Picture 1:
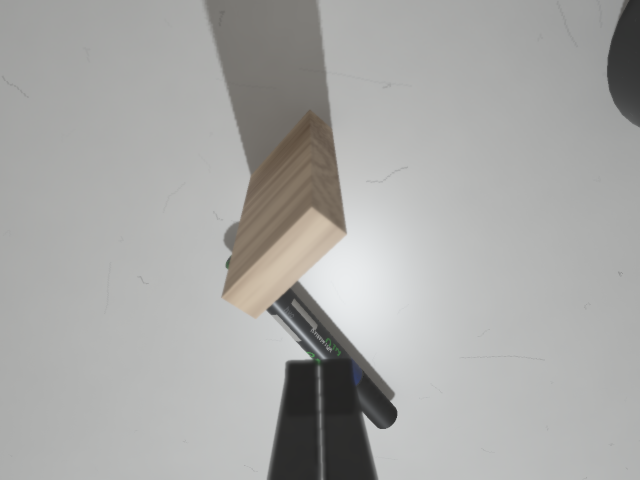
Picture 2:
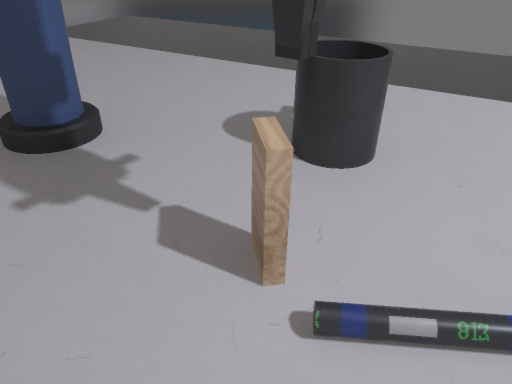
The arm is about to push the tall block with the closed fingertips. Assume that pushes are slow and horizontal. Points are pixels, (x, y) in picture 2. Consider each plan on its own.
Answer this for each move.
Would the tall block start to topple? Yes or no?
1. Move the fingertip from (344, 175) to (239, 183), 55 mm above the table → Yes
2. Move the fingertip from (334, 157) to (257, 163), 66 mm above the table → Yes
